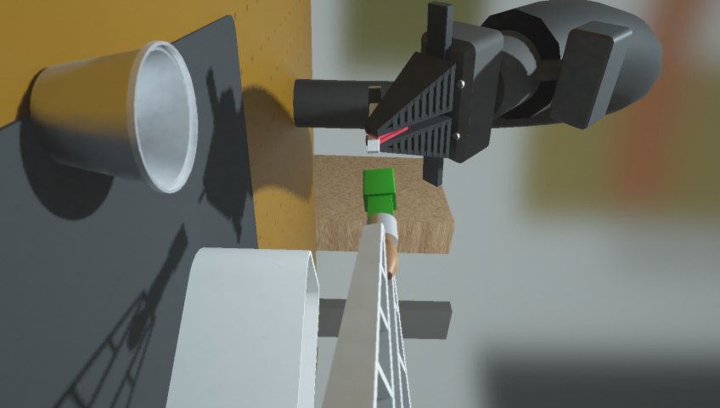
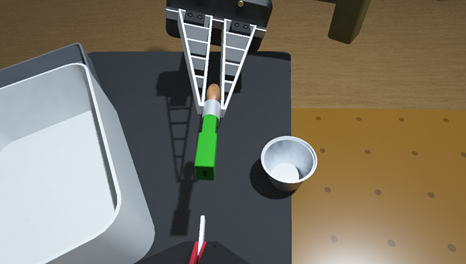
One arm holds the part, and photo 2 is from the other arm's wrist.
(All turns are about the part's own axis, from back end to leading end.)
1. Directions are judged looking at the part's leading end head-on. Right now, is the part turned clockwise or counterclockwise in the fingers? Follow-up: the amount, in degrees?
10 deg counterclockwise
